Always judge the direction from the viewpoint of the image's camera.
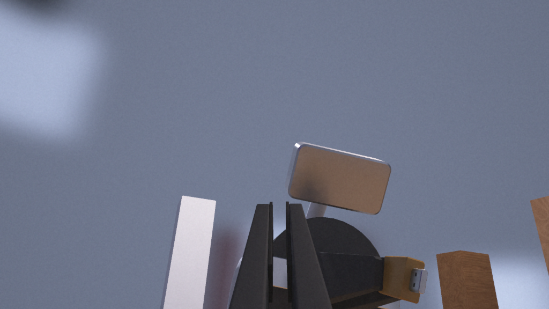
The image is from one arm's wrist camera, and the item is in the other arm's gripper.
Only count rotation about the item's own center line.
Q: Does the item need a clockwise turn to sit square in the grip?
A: no
